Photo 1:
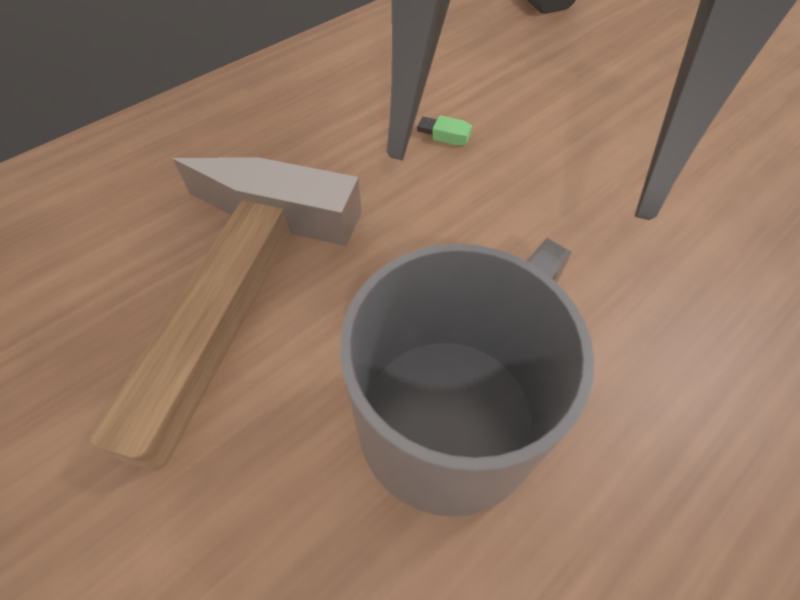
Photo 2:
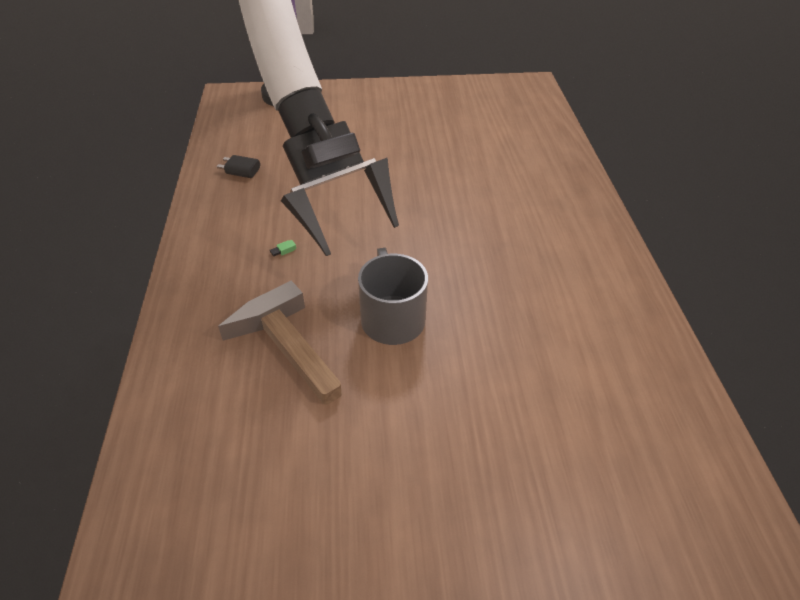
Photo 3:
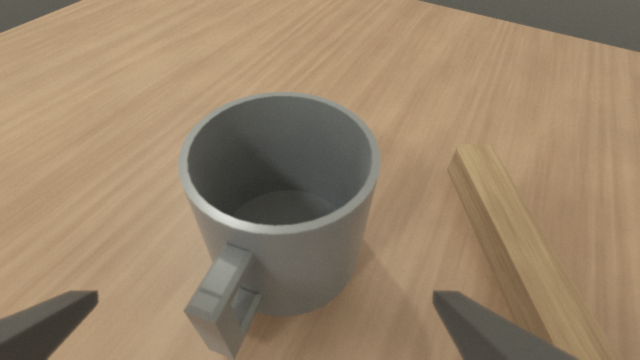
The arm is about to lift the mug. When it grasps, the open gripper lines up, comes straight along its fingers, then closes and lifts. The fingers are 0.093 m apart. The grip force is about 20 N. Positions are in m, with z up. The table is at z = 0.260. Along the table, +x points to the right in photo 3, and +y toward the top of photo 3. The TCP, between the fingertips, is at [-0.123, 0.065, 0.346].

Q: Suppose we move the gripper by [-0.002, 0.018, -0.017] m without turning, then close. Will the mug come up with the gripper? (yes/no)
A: no
